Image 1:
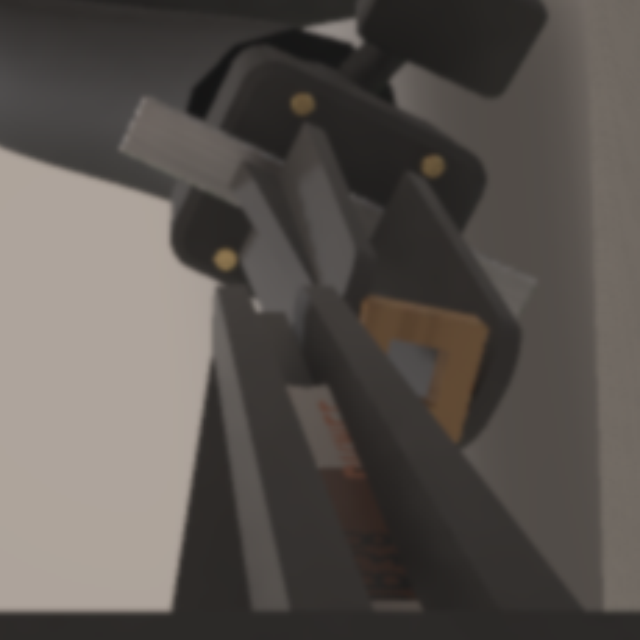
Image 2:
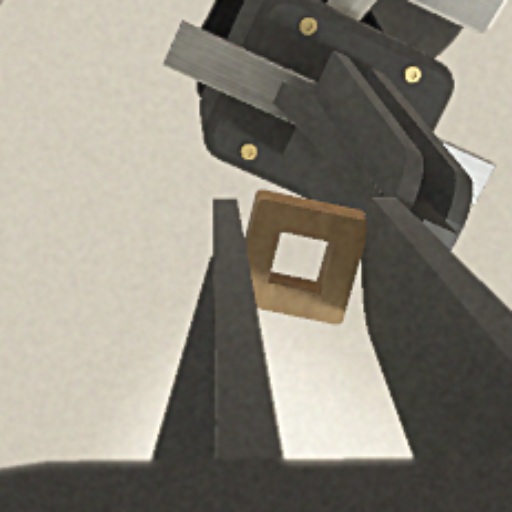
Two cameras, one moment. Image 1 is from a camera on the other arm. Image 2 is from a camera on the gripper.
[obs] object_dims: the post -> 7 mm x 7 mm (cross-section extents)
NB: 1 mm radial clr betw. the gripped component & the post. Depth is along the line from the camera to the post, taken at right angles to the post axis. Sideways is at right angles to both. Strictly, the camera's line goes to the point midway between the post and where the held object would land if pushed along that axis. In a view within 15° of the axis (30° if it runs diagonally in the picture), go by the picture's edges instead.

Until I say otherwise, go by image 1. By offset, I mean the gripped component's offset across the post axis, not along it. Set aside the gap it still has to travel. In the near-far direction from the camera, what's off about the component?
It's too far from the camera.
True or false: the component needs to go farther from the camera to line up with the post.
False
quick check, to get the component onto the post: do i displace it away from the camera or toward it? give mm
toward the camera, 18.3 mm
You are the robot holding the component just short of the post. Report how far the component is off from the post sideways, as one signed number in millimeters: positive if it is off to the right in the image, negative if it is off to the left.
+17.5 mm
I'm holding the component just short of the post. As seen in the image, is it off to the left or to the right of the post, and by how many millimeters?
To the right, 17.5 mm
